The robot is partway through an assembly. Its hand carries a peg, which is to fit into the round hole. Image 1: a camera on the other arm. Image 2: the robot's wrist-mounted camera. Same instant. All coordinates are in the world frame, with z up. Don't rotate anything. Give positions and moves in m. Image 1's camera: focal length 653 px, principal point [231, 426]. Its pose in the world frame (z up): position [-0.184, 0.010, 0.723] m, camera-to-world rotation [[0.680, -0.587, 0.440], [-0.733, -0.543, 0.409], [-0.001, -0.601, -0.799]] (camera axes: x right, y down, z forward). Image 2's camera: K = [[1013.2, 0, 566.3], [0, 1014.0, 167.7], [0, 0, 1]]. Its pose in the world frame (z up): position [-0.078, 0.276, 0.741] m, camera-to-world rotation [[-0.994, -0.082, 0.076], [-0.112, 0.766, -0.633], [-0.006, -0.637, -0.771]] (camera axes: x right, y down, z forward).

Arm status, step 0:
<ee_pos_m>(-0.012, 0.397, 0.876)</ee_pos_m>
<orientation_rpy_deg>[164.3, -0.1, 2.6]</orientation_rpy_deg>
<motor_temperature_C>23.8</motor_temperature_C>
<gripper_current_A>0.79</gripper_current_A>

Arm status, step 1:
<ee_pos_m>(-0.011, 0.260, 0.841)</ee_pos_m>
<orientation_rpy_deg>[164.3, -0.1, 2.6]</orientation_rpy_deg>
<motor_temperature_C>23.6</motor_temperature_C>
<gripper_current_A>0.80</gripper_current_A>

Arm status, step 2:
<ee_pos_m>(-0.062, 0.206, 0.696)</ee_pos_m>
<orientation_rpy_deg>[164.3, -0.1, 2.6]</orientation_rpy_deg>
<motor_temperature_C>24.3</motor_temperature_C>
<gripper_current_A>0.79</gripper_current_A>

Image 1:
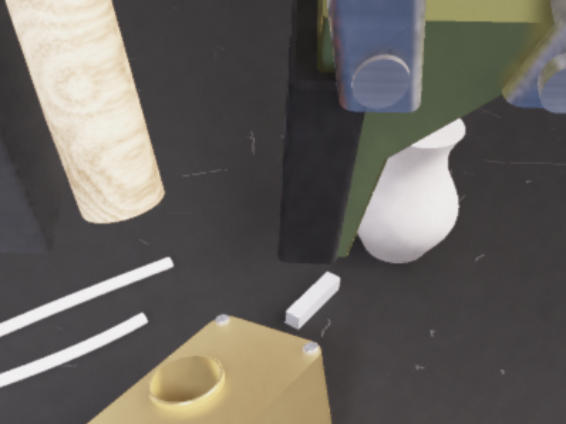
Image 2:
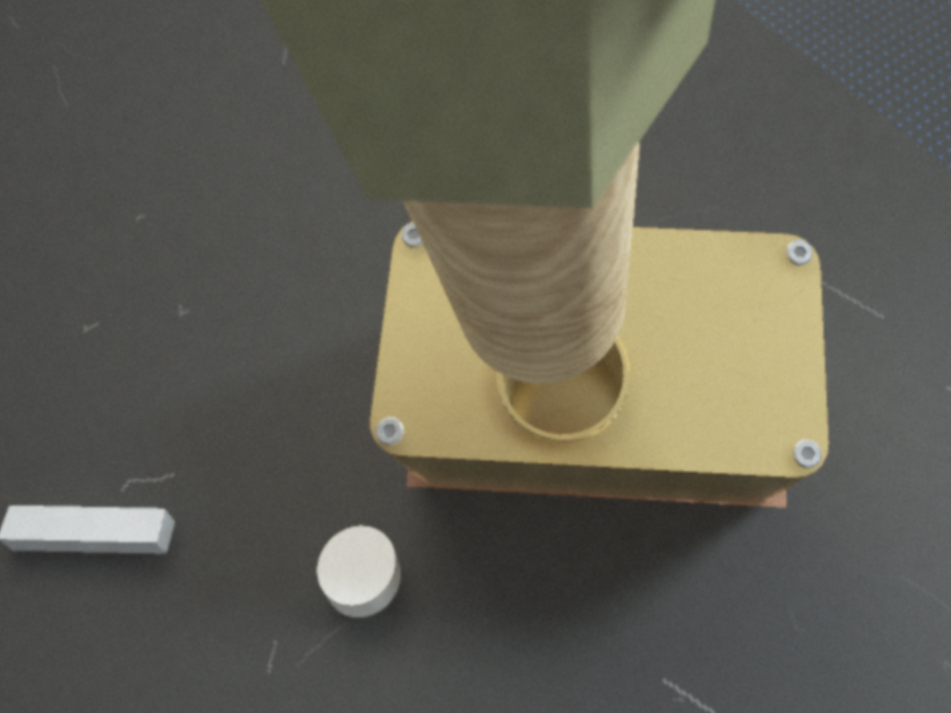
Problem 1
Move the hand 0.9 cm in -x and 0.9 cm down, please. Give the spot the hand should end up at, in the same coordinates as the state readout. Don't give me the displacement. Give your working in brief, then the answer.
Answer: Now at (-0.062, 0.206, 0.696)
Move by (-0.009, 0.000, -0.009)
x: -0.062 - 0.009 = -0.071
y: 0.206 + 0.000 = 0.206
z: 0.696 - 0.009 = 0.687
Final answer: (-0.071, 0.206, 0.687)

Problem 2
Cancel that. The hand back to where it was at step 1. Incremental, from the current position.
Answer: (0.051, 0.054, 0.145)

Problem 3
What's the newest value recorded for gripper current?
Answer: 0.79 A

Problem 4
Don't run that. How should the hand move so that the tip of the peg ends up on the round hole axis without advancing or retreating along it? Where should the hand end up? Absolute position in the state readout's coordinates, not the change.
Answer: (-0.063, 0.202, 0.697)
